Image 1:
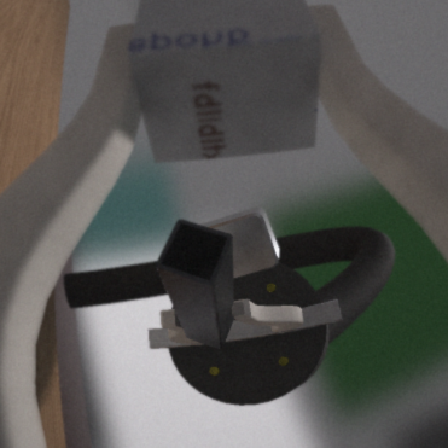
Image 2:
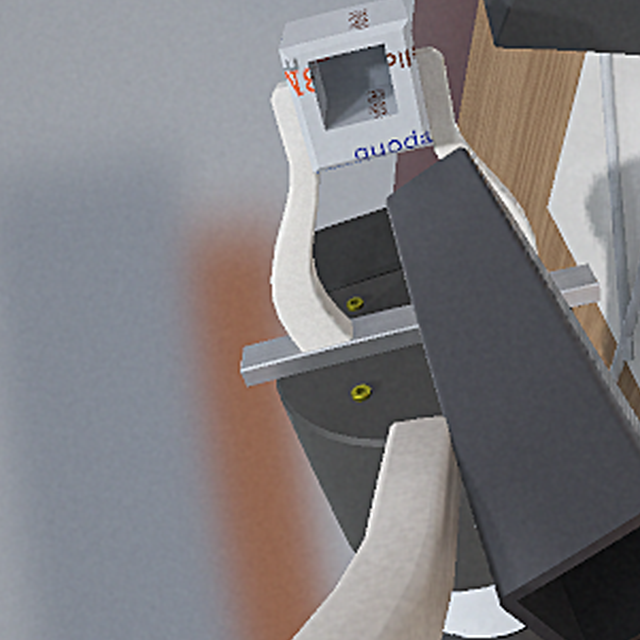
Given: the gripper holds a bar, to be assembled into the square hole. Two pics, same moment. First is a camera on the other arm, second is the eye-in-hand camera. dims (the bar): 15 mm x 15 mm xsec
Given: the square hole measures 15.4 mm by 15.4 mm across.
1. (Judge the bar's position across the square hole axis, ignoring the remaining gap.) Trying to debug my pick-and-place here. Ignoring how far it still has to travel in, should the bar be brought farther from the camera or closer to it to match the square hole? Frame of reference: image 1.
Farther

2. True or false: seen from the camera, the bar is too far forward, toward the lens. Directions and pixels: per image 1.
True

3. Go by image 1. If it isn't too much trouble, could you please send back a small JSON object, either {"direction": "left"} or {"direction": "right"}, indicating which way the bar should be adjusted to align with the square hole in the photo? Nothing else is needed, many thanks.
{"direction": "right"}

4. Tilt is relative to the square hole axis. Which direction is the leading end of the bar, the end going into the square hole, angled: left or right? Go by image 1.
right

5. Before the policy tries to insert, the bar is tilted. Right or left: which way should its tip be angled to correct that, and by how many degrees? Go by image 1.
Left, 2 degrees

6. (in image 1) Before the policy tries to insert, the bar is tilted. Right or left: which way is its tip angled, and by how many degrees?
Right, 2 degrees

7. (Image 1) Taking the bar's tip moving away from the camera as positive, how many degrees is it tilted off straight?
-6°

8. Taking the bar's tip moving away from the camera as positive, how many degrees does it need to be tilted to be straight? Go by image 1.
6°

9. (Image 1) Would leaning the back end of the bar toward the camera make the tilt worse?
No
